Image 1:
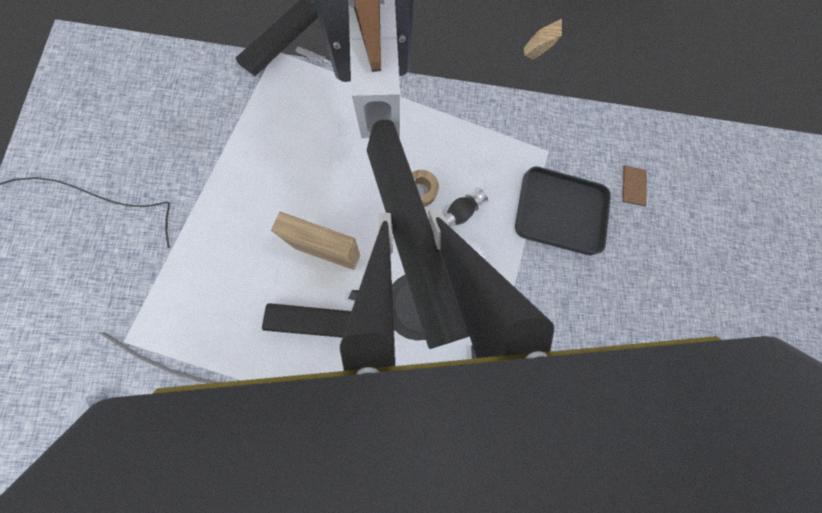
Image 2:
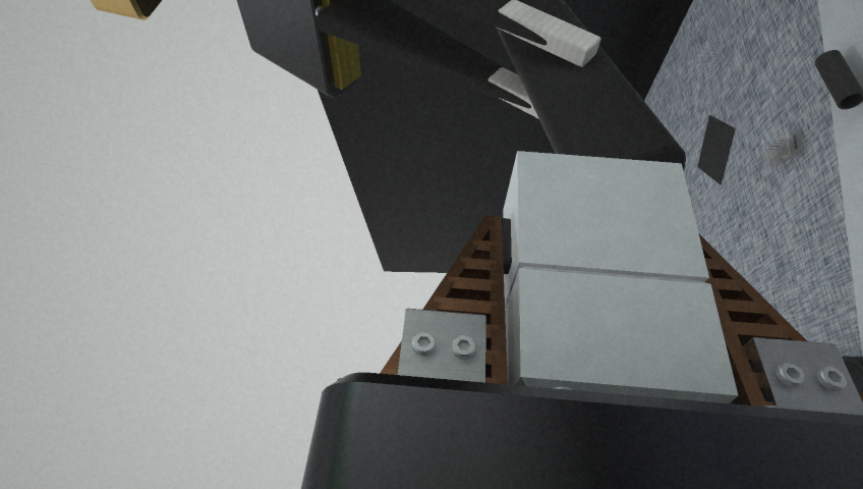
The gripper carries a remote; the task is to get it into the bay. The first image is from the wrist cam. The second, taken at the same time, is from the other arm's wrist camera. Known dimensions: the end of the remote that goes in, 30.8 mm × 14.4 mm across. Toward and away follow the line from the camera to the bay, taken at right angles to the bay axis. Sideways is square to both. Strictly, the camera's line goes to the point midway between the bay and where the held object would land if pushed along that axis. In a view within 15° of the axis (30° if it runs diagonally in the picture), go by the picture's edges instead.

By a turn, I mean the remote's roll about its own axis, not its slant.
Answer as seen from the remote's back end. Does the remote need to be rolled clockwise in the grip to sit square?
no
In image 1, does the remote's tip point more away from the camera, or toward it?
away
